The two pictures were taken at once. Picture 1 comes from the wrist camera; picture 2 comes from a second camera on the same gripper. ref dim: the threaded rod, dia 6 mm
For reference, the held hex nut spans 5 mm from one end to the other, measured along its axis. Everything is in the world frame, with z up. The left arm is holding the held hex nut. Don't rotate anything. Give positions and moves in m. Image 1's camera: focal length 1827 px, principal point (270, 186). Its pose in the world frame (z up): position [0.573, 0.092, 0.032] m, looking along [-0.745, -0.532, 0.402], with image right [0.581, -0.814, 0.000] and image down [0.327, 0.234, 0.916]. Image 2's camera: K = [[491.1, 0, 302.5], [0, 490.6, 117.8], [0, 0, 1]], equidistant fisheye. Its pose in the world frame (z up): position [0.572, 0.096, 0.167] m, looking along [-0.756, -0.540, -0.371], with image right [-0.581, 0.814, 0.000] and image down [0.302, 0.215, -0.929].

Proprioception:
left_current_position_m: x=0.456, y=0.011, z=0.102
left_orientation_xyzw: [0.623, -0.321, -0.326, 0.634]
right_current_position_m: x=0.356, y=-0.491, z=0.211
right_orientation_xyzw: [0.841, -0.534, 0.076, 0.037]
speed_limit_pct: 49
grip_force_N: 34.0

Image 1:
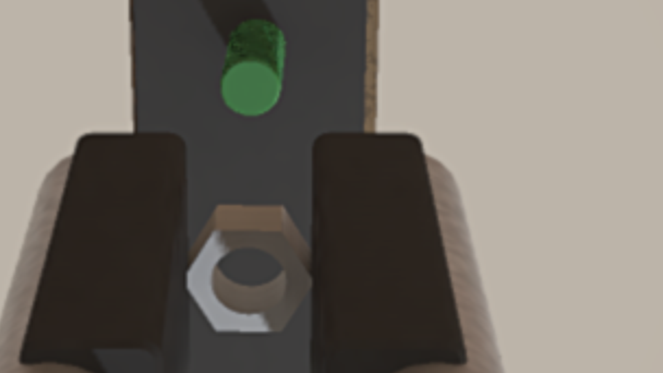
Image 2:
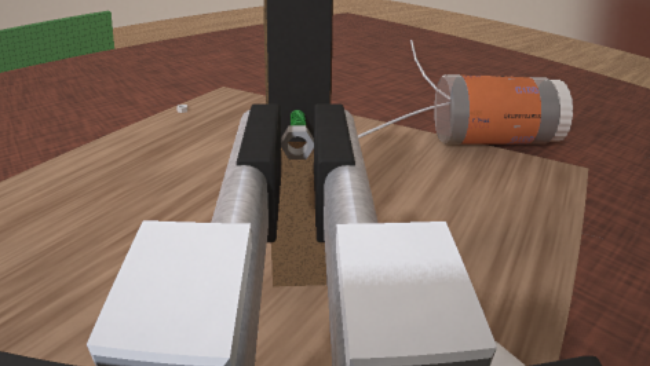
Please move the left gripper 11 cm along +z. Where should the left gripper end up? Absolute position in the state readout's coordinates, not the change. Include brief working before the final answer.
Now at x=0.456, y=0.011, z=0.102
Move by x=0.000, y=0.000, z=0.110
x: 0.456 + 0.000 = 0.456
y: 0.011 + 0.000 = 0.011
z: 0.102 + 0.110 = 0.212
=> x=0.456, y=0.011, z=0.212

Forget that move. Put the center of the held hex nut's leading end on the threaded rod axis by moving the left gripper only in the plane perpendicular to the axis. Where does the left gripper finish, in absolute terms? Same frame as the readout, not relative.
x=0.455, y=0.012, z=0.096
